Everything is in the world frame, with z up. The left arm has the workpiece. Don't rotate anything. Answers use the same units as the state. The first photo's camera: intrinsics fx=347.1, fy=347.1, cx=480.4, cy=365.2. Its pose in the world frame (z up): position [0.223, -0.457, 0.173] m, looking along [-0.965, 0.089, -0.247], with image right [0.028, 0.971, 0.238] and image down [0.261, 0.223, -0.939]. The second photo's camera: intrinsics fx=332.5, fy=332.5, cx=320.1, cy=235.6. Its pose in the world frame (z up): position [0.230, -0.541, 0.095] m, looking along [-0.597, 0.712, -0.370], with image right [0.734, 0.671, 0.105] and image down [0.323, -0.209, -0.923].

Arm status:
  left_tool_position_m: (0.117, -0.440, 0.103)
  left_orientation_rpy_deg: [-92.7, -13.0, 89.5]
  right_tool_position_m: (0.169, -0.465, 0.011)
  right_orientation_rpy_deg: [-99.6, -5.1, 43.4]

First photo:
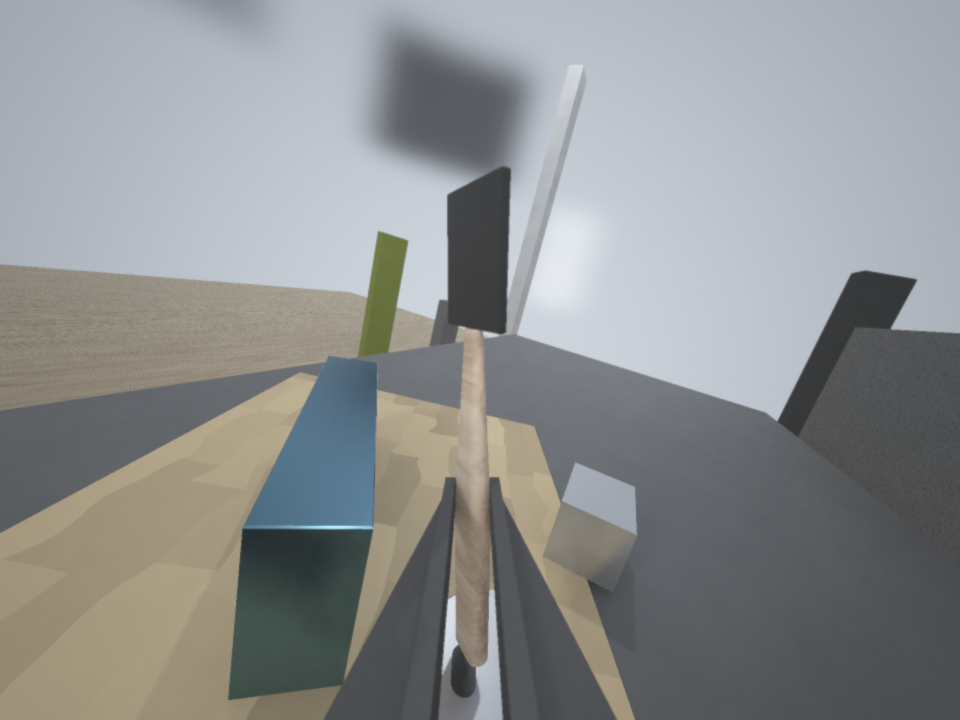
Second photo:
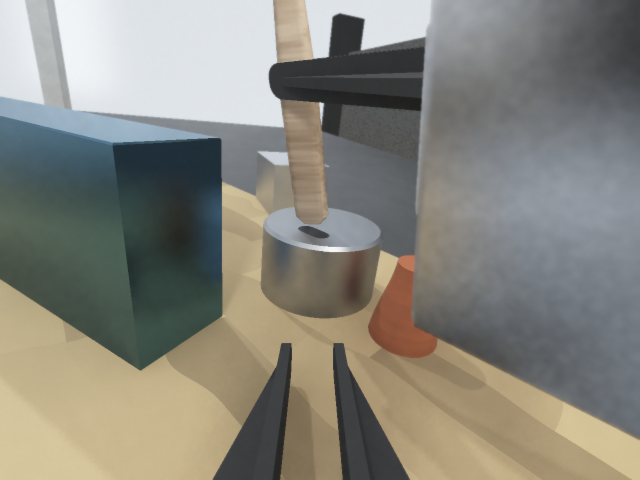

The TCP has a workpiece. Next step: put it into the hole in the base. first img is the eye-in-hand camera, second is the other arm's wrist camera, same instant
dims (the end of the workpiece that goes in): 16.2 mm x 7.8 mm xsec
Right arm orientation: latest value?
[-99.6, -5.1, 43.4]
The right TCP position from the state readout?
(0.169, -0.465, 0.011)
